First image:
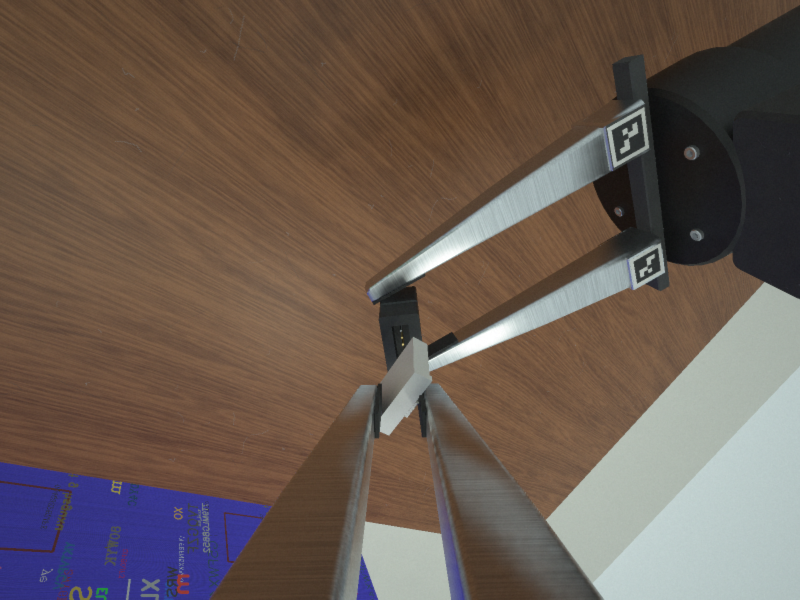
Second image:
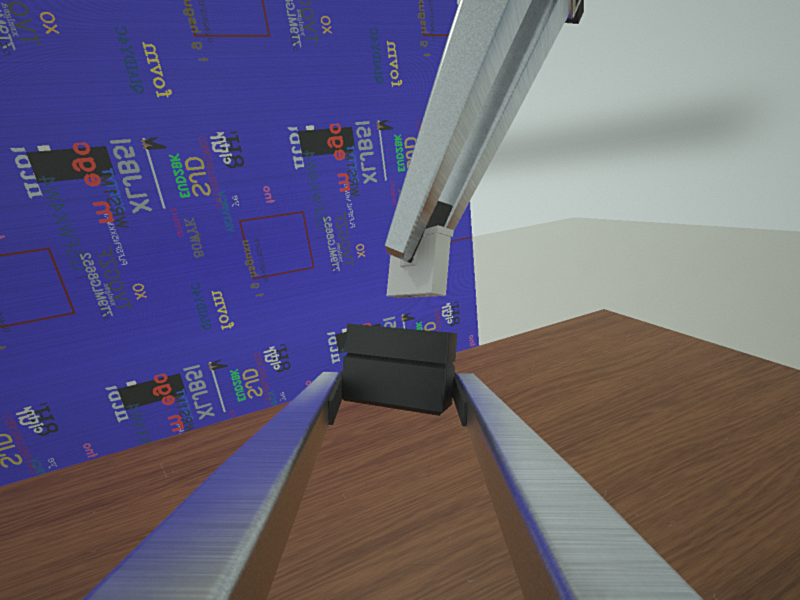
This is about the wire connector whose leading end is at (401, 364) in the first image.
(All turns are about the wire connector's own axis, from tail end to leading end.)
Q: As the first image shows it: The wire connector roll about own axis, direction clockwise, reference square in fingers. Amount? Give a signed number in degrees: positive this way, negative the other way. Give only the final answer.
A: 31
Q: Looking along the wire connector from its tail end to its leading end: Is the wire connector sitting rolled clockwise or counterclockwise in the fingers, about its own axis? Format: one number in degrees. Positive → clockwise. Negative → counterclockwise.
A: 31
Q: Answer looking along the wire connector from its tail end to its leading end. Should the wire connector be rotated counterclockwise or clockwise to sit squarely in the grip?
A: Counterclockwise
